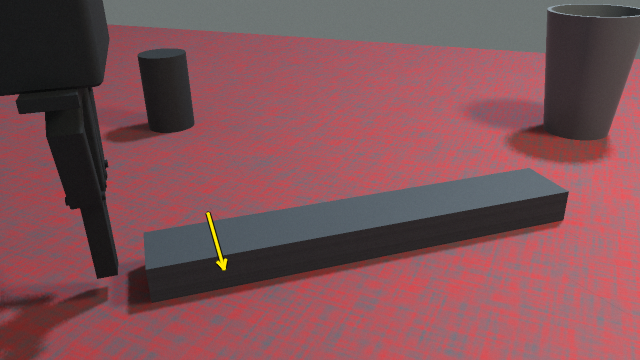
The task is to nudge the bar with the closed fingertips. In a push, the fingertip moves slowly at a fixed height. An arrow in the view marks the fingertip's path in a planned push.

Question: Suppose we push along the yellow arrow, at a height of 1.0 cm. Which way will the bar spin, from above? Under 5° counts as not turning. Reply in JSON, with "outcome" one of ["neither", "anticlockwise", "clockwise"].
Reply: {"outcome": "anticlockwise"}
